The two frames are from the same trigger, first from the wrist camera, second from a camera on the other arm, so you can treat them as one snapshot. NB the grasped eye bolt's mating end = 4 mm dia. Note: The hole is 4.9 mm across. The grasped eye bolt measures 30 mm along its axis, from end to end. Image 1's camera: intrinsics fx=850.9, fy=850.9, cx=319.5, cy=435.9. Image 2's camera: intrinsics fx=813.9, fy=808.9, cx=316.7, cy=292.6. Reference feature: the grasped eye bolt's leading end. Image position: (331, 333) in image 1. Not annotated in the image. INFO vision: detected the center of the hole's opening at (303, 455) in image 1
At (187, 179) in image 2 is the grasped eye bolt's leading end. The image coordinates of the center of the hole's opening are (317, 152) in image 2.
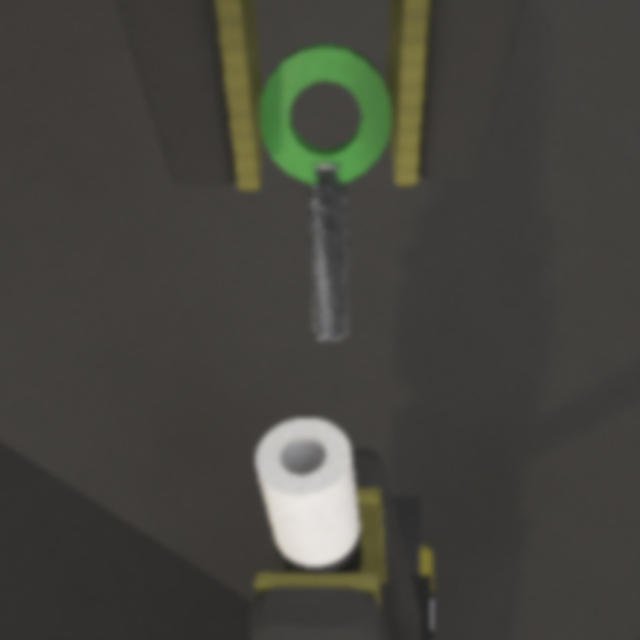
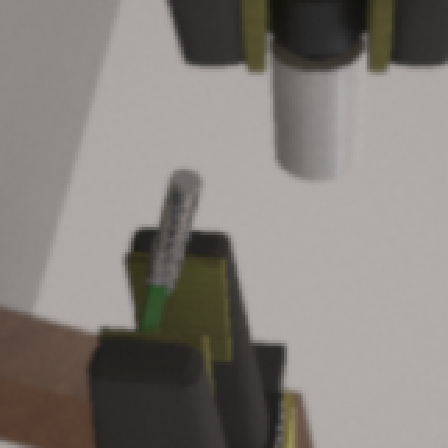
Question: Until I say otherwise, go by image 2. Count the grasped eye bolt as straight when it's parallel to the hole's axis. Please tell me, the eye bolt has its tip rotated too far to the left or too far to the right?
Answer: Too far to the right.

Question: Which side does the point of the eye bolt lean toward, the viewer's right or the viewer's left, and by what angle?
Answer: The viewer's right, 18°
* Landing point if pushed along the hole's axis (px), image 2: (184, 165)
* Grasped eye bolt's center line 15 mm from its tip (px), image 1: (327, 201)
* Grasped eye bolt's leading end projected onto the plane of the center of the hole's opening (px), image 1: (332, 346)
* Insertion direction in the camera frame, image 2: [0.00, -0.64, -0.77]
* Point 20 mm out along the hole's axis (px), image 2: (317, 266)
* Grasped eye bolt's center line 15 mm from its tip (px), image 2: (164, 264)
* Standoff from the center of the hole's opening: 2.2 mm

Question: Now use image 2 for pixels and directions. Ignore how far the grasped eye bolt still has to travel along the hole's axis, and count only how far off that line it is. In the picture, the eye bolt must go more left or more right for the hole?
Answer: More right
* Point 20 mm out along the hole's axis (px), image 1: (276, 317)

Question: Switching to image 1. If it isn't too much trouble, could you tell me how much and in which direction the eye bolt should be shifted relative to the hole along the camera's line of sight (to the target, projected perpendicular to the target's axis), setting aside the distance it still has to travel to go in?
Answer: 14.5 mm toward the camera

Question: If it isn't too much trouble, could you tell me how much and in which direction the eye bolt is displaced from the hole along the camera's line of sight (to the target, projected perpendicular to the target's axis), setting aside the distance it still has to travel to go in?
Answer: 14.5 mm away from the camera

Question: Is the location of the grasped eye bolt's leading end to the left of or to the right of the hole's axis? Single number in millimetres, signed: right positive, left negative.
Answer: 4.9

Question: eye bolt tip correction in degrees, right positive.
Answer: 5

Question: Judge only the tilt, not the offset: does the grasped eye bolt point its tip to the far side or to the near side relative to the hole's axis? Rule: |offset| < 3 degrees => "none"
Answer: Near side

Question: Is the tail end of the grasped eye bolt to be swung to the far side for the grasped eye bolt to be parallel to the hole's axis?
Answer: No
